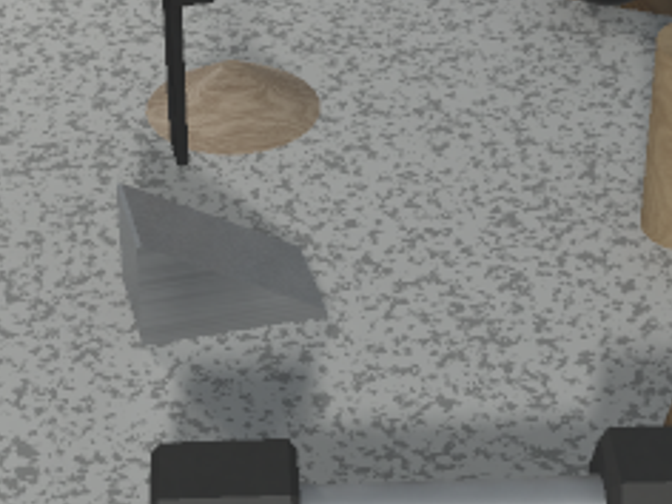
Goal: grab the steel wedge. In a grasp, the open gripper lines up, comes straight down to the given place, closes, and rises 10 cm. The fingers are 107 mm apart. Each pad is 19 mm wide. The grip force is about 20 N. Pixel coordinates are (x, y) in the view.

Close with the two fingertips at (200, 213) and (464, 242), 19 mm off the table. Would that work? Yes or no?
No
